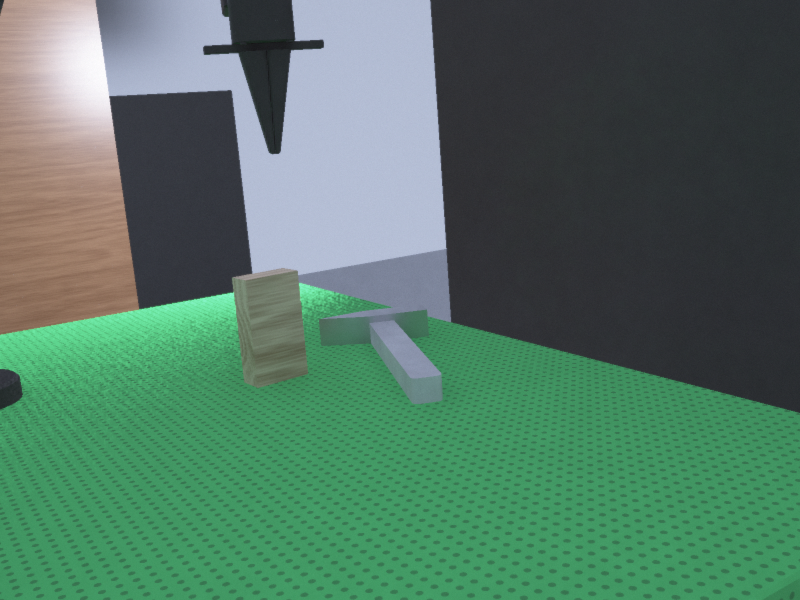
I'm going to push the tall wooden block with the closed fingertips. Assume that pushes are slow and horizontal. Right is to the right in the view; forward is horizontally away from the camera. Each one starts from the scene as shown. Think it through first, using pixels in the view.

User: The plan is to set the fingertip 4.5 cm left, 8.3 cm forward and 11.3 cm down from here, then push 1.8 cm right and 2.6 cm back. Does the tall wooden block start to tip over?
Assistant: Center of mass: (270, 326)
Path: (251, 280) to (266, 284)
The push is 8.6 cm up, and the edge of the base is 1.3 cm past the center of mass.
Tipping takes table friction over about 0.2, and most tables have more.
Answer: Yes

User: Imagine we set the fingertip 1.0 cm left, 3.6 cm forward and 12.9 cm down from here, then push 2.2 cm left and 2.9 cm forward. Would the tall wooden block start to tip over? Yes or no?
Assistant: Center of mass: (270, 326)
Path: (285, 306) to (264, 301)
The push is 6.9 cm up, and the edge of the base is 1.3 cm past the center of mass.
Tipping takes table friction over about 0.2, and most tables have more.
Answer: Yes
